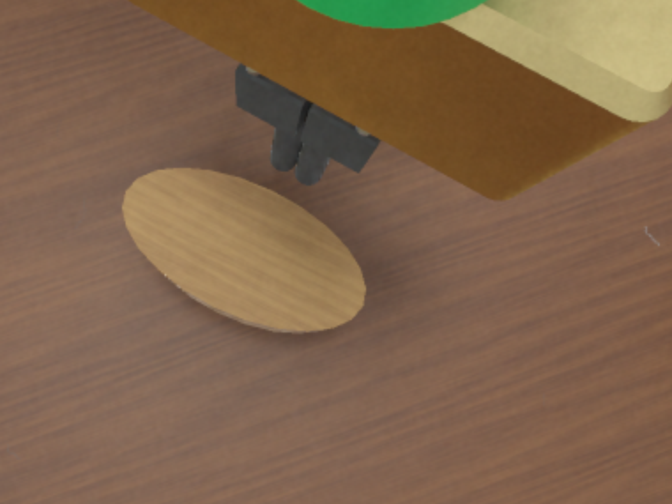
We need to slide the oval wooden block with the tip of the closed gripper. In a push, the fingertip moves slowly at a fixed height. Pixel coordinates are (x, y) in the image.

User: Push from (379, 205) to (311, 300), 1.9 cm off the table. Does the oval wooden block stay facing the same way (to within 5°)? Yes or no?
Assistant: No
